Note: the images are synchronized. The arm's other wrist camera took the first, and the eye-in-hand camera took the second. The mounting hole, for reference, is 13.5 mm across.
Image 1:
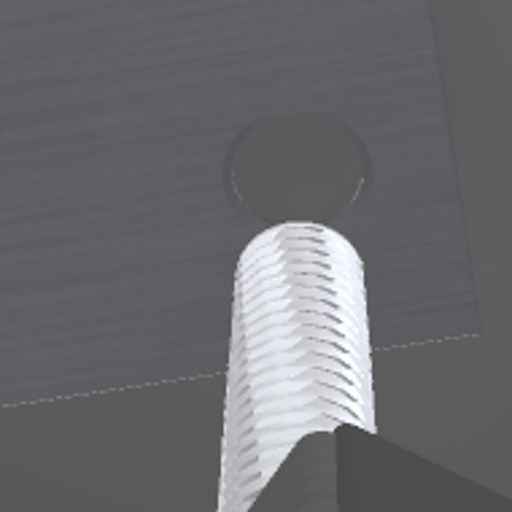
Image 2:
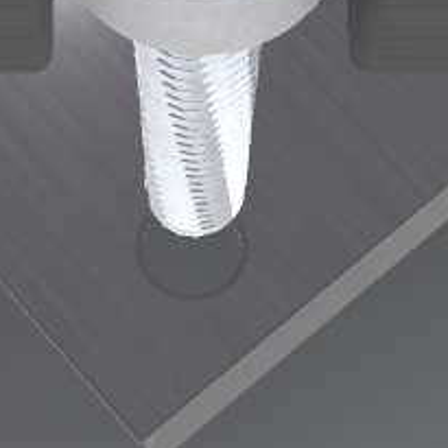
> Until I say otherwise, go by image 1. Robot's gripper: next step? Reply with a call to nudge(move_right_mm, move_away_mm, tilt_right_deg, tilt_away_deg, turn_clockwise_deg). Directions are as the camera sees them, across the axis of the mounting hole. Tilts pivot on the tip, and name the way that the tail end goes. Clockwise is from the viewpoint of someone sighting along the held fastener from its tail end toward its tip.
nudge(-0.2, 0.2, 0, 0, 0)
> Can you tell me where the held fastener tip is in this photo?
(299, 274)
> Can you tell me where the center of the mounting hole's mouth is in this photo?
(297, 176)
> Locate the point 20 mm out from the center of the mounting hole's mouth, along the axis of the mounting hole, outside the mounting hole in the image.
(297, 280)
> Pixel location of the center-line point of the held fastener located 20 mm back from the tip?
(299, 408)
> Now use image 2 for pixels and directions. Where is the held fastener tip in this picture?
(195, 191)
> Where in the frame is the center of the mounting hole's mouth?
(192, 246)
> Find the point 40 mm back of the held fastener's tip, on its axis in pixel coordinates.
(198, 17)
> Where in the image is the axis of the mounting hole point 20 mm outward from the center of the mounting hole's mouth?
(193, 189)
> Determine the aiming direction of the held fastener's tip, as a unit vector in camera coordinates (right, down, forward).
[0.00, 0.19, 0.98]
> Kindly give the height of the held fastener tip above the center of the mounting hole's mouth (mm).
19.3 mm
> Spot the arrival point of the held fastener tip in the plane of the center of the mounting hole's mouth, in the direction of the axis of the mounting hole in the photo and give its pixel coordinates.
(194, 246)
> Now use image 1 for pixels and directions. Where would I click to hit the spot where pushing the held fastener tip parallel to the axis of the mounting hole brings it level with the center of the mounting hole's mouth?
(299, 174)
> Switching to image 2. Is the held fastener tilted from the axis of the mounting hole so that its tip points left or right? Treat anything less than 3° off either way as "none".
none
